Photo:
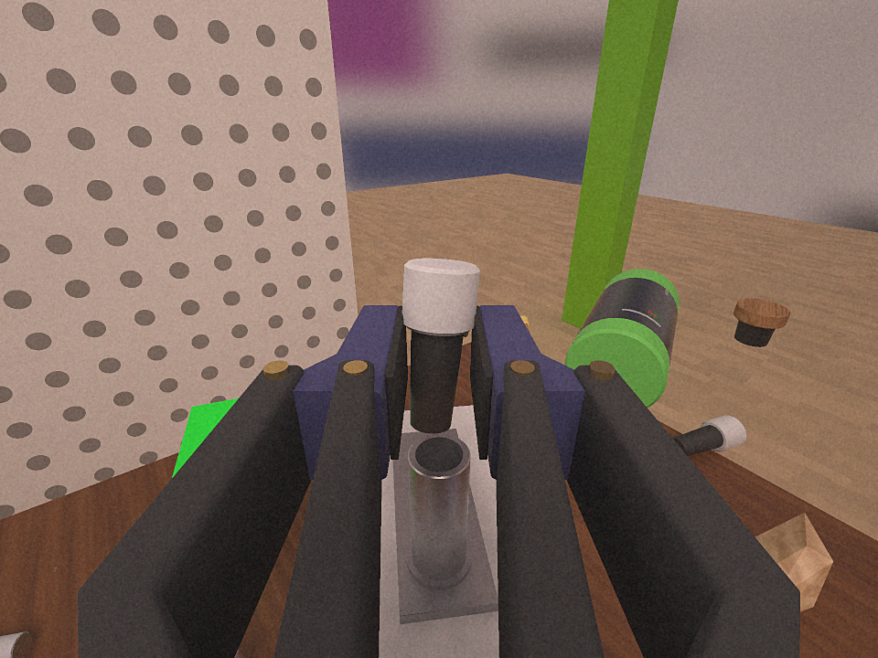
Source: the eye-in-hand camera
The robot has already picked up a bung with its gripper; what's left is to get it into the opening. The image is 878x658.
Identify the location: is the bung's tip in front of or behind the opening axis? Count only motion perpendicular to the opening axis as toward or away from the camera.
behind
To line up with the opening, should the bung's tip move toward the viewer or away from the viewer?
toward
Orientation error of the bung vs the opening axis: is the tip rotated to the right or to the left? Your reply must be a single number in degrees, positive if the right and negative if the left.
-4
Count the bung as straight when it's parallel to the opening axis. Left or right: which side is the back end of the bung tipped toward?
Right
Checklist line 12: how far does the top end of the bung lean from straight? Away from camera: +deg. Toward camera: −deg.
10°
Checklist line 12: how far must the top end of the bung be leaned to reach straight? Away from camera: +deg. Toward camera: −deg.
-10°
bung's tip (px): (430, 422)
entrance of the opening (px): (439, 453)
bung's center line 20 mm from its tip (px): (435, 356)
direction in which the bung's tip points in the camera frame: [-0.07, 0.95, 0.29]
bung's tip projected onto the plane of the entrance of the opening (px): (430, 450)
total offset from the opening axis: 2.7 mm
